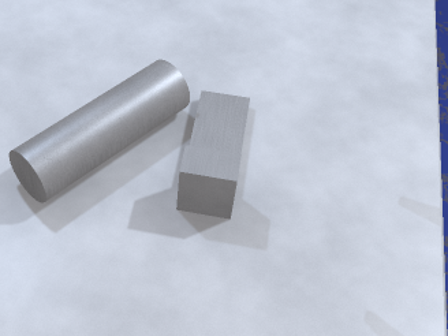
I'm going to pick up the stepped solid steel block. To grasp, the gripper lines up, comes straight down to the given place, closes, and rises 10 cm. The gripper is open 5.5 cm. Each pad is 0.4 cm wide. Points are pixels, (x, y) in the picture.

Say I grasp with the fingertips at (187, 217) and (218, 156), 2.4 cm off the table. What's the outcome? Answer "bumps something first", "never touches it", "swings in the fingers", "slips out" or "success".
success
